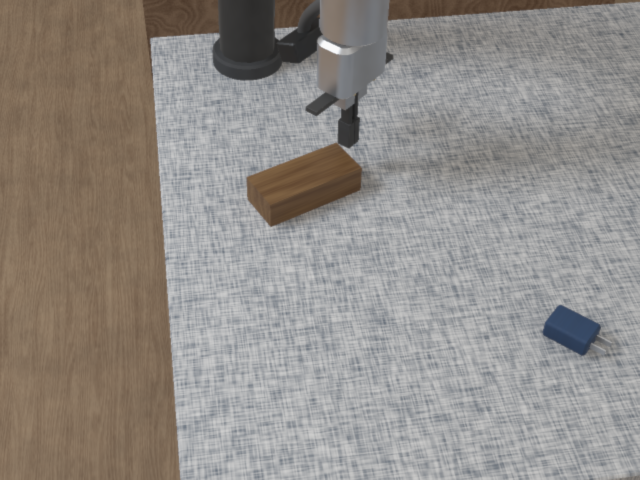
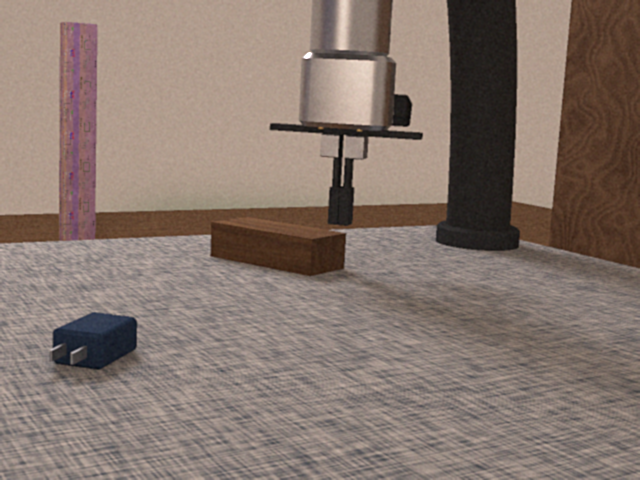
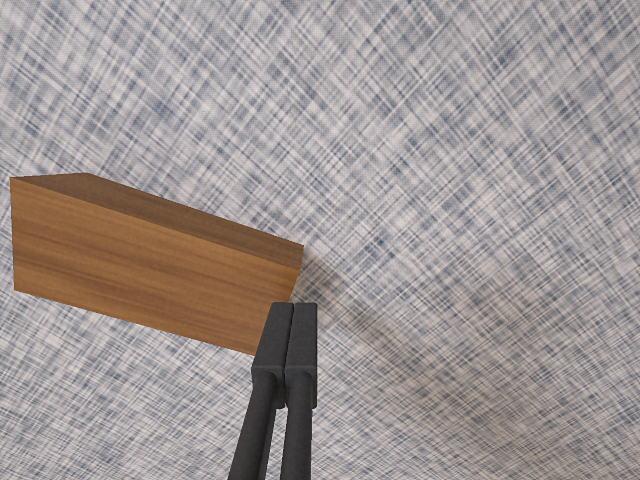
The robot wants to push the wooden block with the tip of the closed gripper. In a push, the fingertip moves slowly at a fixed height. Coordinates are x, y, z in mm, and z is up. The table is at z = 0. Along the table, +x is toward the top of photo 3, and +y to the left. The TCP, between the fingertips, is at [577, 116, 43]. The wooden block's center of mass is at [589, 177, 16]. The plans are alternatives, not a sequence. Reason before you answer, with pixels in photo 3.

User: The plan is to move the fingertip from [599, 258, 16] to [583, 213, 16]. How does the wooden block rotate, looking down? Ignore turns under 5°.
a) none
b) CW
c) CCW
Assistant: Center of mass: [176, 265]
Path: [4, 247] to [106, 277]
Looking along the push, its line passes 19 mm right of the center of mass.
Pushing on the right turns it counterclockwise.
Answer: c

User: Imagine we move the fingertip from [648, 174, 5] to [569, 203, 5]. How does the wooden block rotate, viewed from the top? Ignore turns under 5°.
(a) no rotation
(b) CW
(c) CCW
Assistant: Center of mass: [176, 265]
Path: [172, 140] to [147, 289]
Looking along the push, its line passes 17 mm right of the center of mass.
Pushing on the right turns it counterclockwise.
Answer: c
